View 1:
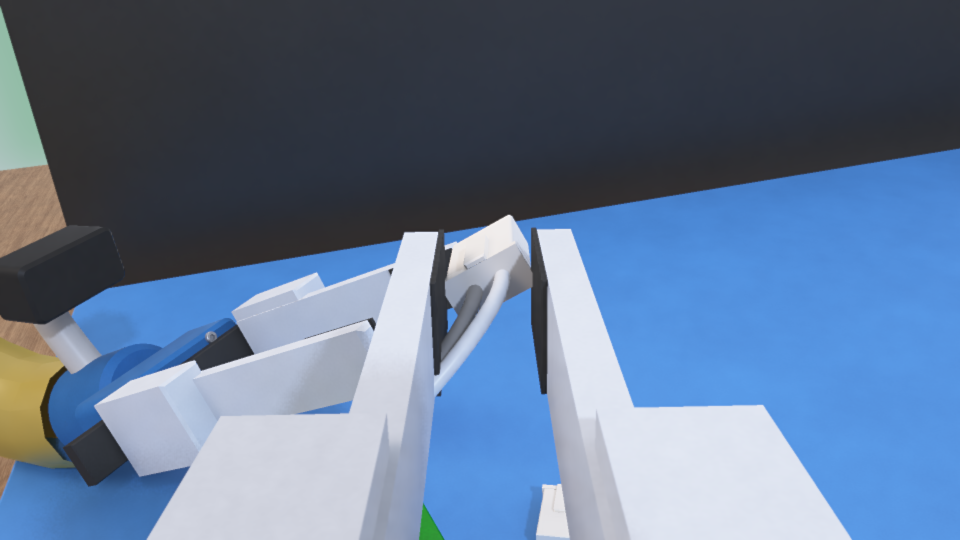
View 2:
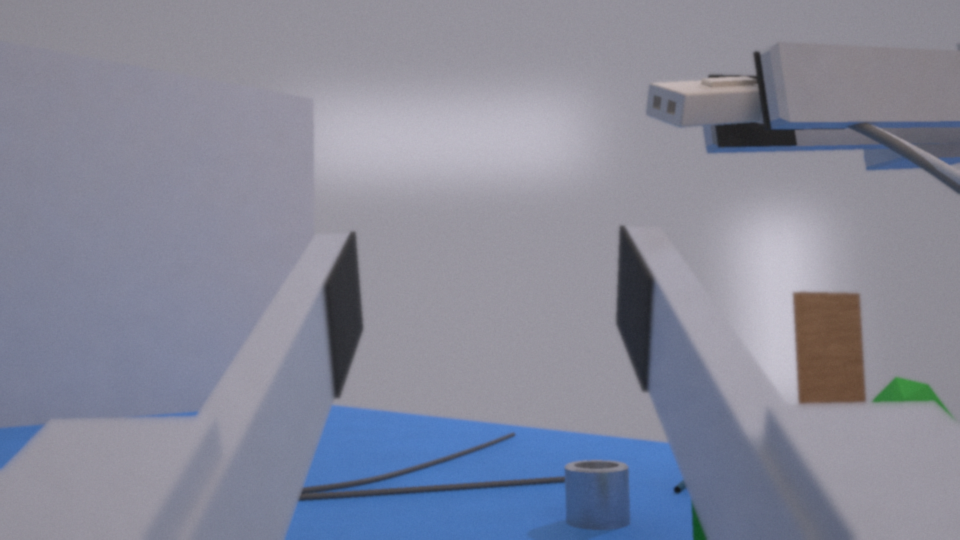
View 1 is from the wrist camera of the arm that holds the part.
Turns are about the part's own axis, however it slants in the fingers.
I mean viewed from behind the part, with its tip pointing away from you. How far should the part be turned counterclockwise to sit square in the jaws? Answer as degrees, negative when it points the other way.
-29

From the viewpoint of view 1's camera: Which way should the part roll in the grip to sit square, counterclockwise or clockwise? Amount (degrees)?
29 degrees clockwise

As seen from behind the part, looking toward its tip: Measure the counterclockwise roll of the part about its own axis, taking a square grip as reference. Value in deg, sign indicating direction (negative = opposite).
29
